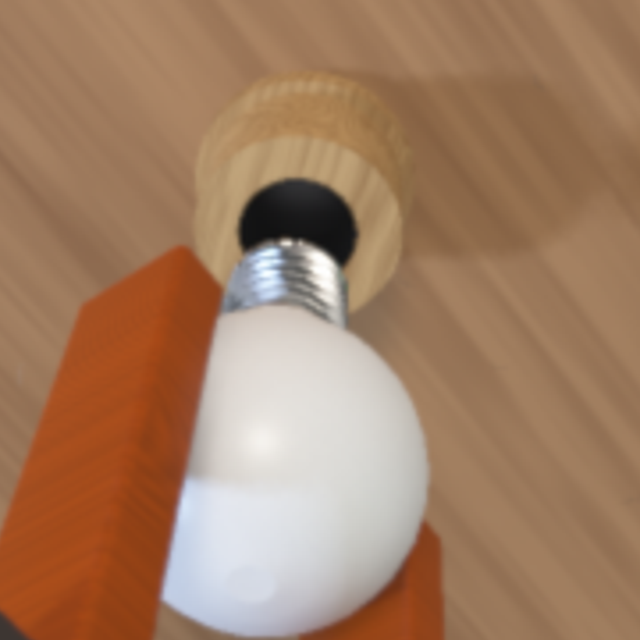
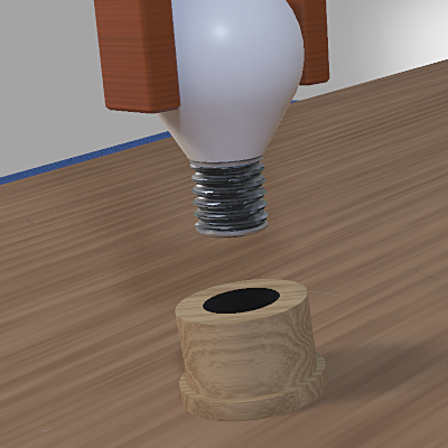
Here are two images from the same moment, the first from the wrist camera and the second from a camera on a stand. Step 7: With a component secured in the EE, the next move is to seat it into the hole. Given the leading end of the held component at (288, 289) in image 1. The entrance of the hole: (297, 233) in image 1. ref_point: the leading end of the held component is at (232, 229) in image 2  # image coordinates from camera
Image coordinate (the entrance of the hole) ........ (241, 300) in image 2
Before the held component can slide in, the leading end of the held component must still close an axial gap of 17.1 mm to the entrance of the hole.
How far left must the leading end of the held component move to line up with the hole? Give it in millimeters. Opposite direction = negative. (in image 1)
-0.2
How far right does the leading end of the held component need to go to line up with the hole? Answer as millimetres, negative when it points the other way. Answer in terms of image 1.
0.2
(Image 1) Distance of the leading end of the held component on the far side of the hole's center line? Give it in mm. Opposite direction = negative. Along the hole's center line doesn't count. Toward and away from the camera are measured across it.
0.4
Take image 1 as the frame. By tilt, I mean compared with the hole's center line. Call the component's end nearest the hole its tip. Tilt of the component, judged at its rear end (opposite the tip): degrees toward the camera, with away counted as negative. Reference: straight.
-4°
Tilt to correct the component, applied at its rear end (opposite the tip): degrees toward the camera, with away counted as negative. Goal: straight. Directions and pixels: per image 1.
4°
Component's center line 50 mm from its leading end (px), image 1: (256, 538)
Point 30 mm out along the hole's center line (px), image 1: (284, 334)
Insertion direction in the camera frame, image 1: [0.11, -0.45, 0.89]
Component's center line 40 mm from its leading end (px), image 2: (218, 48)
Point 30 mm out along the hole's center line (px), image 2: (221, 173)
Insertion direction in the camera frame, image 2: [0.13, 0.94, 0.31]
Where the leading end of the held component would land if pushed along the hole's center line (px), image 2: (243, 300)
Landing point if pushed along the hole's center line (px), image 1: (295, 235)
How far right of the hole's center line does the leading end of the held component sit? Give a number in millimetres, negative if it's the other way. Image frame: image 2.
0.4
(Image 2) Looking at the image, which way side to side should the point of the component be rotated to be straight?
Right
